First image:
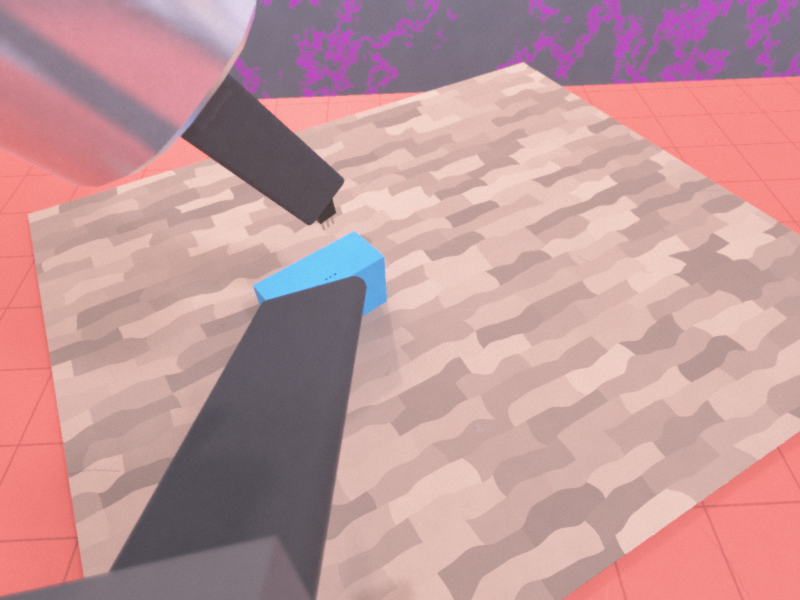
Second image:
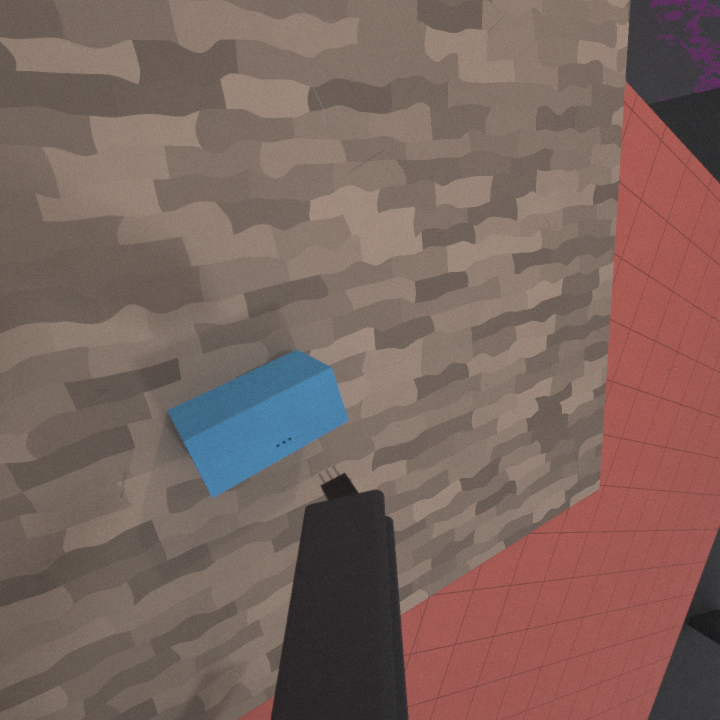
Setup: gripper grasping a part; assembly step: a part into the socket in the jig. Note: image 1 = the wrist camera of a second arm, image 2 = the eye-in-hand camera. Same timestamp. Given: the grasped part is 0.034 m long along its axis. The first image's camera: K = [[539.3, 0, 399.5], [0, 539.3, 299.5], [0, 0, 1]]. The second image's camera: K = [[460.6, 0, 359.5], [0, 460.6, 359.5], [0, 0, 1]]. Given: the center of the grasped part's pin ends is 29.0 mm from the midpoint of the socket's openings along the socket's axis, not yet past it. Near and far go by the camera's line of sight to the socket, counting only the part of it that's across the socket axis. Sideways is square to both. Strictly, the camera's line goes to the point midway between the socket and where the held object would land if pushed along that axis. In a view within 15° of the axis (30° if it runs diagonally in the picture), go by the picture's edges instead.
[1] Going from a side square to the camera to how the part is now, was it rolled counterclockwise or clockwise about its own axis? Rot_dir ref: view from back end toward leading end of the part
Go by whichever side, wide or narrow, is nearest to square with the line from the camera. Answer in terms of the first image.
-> counterclockwise
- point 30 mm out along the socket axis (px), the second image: [319, 477]
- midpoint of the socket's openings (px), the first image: [330, 276]
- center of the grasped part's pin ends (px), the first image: [328, 226]
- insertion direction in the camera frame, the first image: [0.02, 0.66, 0.75]
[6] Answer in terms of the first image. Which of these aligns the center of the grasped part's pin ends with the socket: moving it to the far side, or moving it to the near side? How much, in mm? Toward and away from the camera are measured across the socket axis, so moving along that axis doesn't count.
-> near side, 2 mm
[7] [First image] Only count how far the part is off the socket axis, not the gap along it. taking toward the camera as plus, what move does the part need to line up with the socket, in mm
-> +2 mm
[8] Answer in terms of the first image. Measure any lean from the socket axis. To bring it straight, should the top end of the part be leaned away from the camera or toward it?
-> Lean it 9.4 degrees away from the camera.
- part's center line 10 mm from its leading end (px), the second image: [338, 489]
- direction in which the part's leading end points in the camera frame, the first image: [0.07, 0.52, 0.85]
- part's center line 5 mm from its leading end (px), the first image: [326, 219]
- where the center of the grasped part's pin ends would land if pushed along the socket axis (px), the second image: [291, 438]
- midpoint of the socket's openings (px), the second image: [283, 442]
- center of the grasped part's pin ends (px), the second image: [326, 470]
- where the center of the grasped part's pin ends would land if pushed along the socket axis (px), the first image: [336, 273]
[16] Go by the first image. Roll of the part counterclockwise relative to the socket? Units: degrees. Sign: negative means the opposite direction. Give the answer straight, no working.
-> +2.0
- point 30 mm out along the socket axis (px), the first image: [322, 228]
